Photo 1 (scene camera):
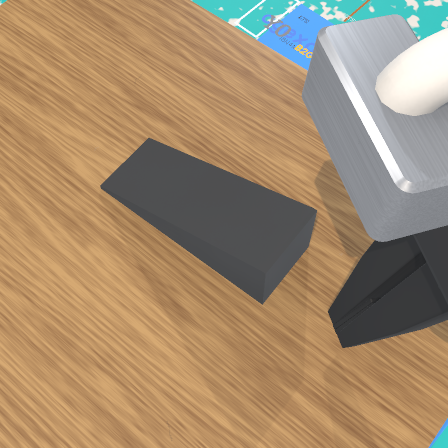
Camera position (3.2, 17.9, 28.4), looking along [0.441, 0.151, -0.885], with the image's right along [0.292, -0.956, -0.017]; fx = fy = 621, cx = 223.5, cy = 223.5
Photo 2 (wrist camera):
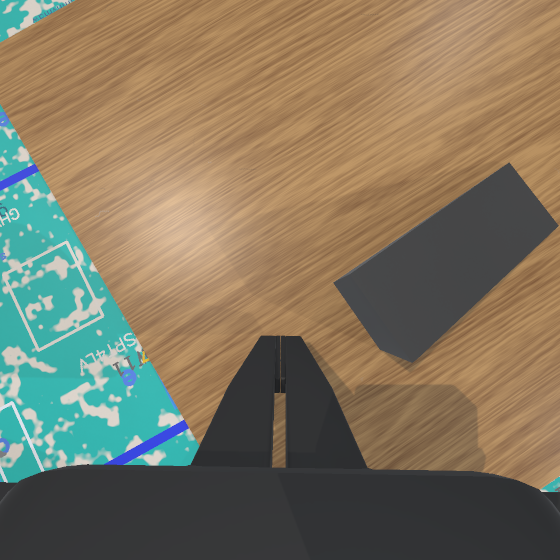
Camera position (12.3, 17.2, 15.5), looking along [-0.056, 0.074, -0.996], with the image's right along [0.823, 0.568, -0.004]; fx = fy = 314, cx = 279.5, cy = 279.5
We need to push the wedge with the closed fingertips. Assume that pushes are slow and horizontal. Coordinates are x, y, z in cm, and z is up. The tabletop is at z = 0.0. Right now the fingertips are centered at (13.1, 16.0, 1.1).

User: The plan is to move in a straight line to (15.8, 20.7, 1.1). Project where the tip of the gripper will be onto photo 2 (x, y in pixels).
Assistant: (387, 289)

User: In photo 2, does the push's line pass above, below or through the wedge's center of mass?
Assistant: Through it

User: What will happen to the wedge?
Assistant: It slides along with almost no turn.
